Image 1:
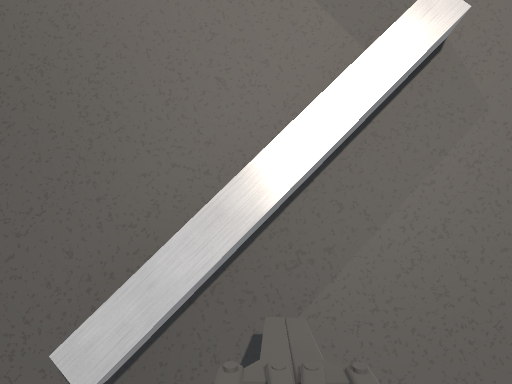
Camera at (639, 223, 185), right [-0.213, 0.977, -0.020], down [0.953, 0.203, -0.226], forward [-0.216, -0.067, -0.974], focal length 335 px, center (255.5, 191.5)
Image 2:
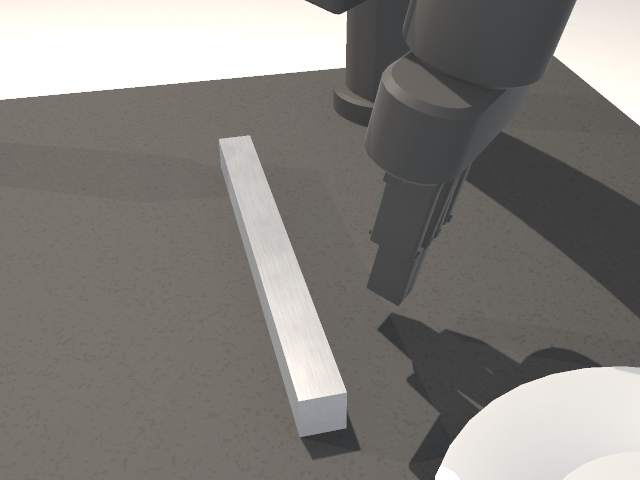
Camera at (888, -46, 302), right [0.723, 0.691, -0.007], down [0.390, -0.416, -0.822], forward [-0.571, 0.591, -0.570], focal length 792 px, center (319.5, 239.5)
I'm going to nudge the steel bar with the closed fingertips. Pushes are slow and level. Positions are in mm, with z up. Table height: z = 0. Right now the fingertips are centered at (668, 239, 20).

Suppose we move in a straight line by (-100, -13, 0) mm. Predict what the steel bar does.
It slides along with almost no turn.

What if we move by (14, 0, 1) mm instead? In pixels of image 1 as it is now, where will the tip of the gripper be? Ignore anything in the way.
(278, 374)
